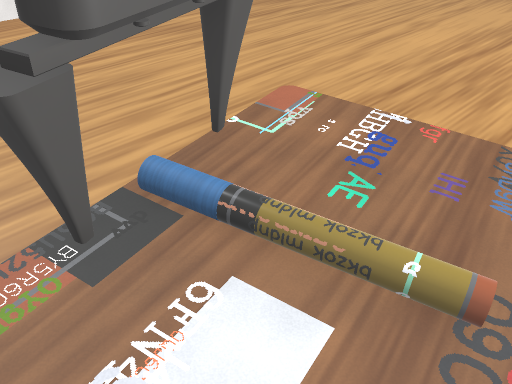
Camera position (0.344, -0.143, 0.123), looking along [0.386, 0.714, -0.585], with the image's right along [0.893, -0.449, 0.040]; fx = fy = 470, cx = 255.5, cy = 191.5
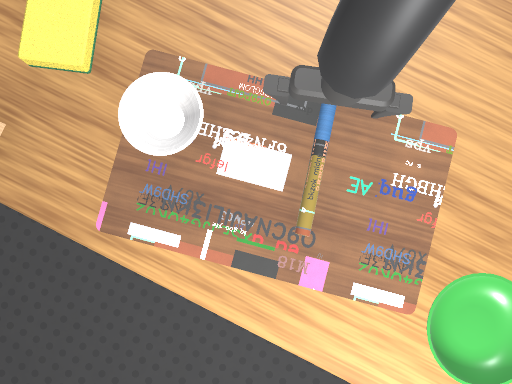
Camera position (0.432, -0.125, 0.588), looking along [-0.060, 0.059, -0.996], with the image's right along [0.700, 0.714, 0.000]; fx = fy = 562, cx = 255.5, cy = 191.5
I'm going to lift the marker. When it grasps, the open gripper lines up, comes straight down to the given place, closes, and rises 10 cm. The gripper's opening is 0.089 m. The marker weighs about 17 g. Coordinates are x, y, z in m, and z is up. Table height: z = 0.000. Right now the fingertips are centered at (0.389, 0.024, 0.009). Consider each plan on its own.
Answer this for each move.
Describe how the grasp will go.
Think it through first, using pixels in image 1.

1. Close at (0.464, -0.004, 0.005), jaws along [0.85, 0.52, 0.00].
Open fingertips: (296, 229) and (376, 138)
Their height above the table: 0.005 m
Way in: a finger hits the marker at (298, 214).
Answer: A finger hits the marker on the way in.

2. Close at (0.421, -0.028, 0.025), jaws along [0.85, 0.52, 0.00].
Open fingertips: (218, 265) and (340, 142)
Their height above the table: 0.025 m
Way in: clear.
Between the pads: nothing. They close 0.009 m short of it.
Answer: The fingers miss it, and close on air.
